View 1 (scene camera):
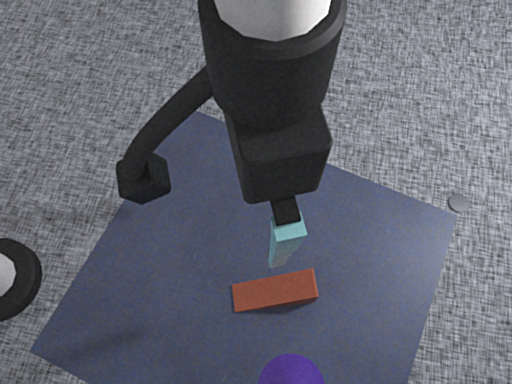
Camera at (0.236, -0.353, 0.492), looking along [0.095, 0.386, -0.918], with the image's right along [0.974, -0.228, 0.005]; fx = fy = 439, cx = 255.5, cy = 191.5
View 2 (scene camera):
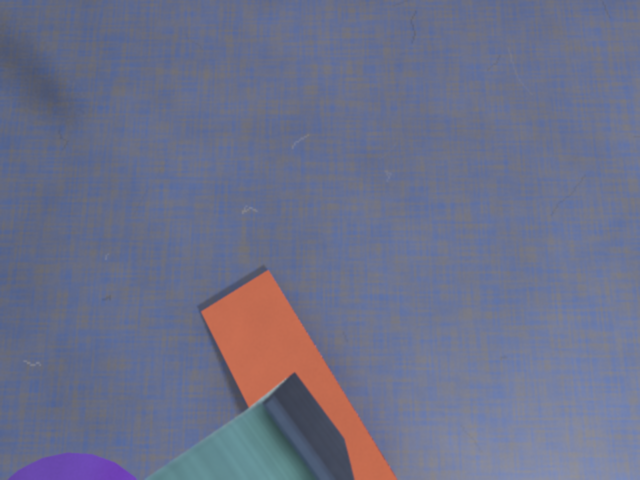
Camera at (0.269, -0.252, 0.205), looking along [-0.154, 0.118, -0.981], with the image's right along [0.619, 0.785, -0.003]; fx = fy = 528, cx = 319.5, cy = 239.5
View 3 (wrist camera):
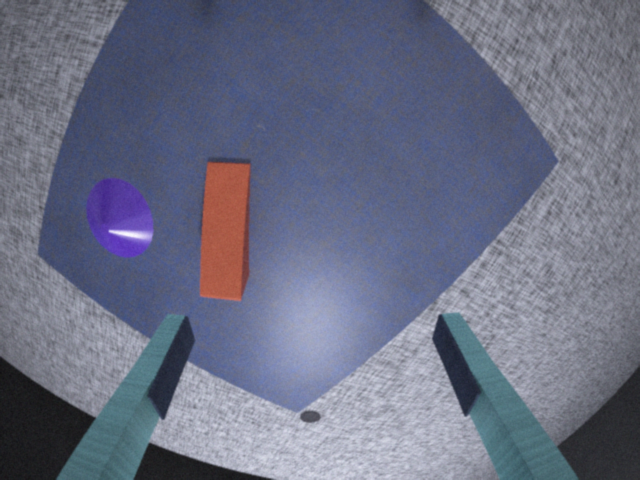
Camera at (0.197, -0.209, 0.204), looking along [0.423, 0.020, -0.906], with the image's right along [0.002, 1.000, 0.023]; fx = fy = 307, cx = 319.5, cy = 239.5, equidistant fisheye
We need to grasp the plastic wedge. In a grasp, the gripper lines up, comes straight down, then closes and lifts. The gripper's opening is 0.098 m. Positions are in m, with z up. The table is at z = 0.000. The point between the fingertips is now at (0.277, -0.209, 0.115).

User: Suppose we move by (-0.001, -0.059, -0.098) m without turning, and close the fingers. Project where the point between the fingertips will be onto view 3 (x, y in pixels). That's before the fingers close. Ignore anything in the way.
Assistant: (225, 230)

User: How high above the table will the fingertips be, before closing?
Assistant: 0.017 m

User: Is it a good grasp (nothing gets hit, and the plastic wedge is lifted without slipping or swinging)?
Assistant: Yes.

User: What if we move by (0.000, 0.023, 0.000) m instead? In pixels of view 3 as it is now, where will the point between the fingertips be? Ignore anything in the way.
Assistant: (372, 330)

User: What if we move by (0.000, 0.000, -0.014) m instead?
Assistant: (313, 309)
